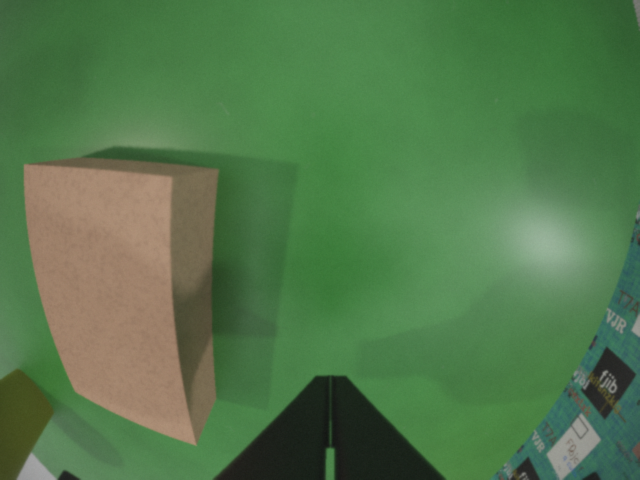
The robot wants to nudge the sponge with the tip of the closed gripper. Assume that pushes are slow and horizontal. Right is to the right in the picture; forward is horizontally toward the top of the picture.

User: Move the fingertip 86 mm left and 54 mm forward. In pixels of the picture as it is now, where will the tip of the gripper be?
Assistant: (78, 219)

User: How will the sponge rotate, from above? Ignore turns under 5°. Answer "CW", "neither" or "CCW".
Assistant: CCW
